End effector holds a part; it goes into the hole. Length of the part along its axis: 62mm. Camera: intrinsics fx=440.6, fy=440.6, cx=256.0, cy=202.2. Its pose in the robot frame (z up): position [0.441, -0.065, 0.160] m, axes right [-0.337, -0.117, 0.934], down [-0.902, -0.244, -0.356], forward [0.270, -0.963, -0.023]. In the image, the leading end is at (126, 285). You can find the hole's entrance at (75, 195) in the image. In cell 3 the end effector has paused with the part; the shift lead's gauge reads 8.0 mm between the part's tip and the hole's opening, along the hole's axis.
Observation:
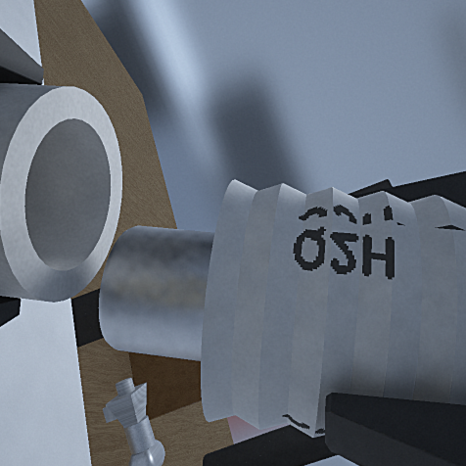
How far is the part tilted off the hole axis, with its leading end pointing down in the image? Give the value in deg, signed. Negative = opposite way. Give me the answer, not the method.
0.4
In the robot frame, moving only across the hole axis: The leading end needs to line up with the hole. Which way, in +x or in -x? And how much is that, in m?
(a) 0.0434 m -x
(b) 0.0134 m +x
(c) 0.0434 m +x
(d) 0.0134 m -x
b
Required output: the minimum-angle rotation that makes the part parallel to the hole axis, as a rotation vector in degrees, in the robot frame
[-1, 0, 0]
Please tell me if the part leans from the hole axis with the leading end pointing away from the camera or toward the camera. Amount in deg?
toward, 0.7°
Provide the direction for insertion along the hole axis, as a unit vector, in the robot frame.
[0.45, 0.00, -0.89]
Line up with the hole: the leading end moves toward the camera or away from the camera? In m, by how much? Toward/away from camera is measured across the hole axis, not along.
toward, 0.0102 m
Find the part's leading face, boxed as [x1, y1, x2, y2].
[98, 228, 148, 345]
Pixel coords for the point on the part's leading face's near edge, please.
(100, 289)
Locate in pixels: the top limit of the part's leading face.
(134, 228)
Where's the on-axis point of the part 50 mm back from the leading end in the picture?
(383, 314)
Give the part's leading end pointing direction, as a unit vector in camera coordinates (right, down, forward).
[-0.99, -0.08, 0.13]
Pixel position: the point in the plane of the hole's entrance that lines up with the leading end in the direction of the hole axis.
(89, 281)
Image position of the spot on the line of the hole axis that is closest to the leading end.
(116, 198)
